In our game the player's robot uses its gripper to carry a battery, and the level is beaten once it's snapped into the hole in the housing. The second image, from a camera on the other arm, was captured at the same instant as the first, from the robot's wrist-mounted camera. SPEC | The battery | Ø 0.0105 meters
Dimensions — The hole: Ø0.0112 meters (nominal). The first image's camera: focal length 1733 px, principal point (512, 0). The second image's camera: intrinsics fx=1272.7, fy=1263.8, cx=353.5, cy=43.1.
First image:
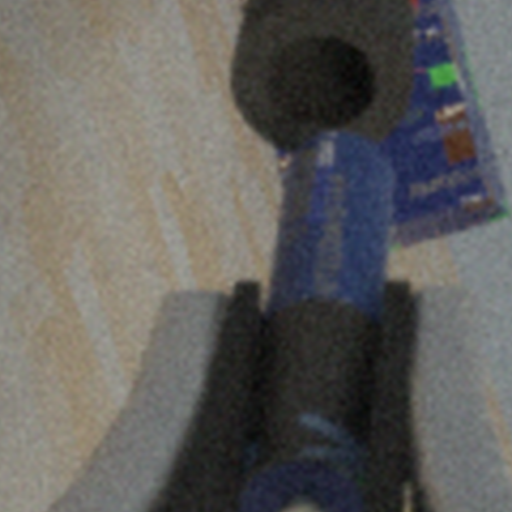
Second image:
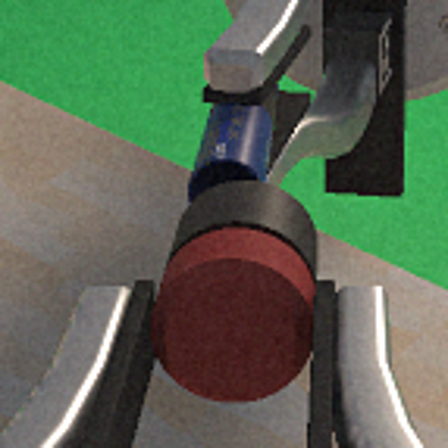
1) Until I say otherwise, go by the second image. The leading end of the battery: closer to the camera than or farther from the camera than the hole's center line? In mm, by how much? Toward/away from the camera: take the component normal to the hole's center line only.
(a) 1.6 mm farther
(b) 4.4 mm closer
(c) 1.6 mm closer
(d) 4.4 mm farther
c
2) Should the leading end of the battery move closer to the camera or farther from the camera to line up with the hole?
farther
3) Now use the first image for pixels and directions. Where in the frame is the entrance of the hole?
(321, 82)
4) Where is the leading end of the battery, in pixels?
(340, 175)
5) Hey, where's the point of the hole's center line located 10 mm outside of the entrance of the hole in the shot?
(314, 136)
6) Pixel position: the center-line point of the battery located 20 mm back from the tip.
(325, 306)
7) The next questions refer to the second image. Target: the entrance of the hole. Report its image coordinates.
(246, 245)
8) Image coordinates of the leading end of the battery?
(225, 194)
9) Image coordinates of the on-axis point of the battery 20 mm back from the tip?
(236, 141)
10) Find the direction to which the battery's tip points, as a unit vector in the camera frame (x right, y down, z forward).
[0.01, 0.29, -0.96]
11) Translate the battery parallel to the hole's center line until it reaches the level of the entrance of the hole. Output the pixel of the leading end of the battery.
(217, 228)
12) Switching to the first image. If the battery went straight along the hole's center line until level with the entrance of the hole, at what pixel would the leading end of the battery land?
(347, 113)
